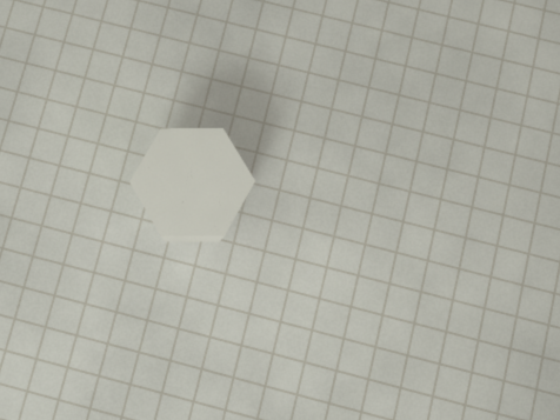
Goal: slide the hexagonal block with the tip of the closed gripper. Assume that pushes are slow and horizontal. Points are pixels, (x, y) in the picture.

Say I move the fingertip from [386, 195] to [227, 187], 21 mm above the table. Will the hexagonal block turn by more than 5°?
No
